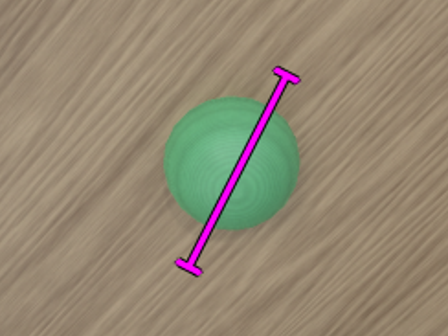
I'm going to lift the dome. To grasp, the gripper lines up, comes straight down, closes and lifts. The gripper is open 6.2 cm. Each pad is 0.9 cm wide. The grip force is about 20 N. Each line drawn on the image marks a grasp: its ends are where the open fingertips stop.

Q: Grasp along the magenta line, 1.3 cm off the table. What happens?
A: It slips out of the fingers as they lift.
